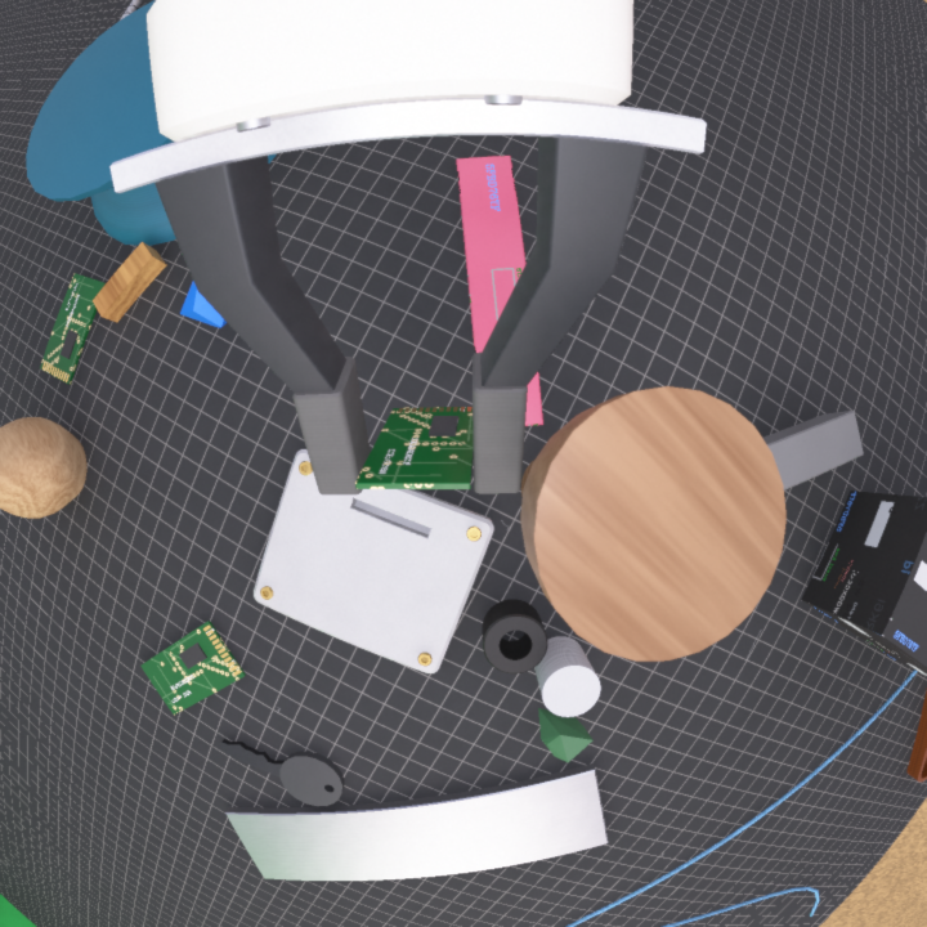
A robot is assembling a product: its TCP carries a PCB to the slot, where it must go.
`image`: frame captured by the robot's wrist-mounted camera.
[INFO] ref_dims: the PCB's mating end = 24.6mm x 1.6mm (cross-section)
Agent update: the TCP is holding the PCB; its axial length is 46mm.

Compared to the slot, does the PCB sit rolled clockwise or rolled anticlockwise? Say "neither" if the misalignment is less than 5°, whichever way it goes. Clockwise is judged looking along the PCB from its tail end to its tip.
Anticlockwise
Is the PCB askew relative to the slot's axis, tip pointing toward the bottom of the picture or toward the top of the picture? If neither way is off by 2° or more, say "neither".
Up
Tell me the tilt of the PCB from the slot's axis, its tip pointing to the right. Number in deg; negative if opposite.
1.6
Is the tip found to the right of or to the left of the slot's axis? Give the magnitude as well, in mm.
Right, 14.7 mm
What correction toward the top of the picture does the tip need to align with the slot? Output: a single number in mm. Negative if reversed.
-32.9
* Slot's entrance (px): (390, 518)
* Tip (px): (434, 409)
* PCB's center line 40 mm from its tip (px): (415, 473)
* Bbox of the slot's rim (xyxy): [350, 497, 431, 538]
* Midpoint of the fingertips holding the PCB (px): (419, 472)
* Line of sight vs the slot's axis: 12.3°
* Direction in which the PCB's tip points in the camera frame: [0.05, -0.45, 0.89]
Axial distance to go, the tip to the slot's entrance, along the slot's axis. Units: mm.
Hard to tell from nearly end-on: roughly 0 to 16 mm. A side view would help.
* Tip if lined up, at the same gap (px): (385, 520)
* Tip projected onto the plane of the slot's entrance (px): (436, 411)
